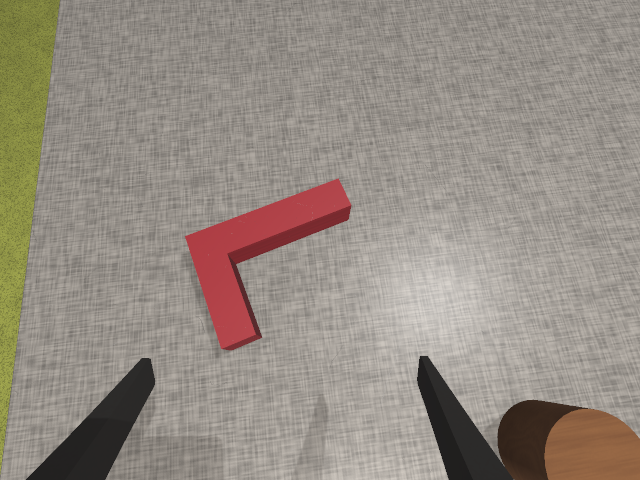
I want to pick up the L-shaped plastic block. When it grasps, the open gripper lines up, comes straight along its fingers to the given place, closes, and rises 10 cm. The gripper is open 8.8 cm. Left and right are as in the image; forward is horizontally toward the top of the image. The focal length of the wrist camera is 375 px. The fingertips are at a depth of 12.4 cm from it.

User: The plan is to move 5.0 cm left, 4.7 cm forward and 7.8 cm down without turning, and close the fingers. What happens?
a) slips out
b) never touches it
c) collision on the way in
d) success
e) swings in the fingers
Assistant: d

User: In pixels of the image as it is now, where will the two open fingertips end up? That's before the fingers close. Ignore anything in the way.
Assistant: [134, 280] and [288, 278]

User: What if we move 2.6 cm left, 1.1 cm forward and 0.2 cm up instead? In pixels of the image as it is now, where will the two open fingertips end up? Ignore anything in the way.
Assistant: [77, 335] and [340, 333]

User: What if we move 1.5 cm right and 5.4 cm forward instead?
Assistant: [211, 219] and [445, 217]

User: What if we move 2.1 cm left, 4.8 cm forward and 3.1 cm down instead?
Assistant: [150, 256] and [346, 255]

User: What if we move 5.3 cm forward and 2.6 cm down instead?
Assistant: [194, 242] and [393, 240]
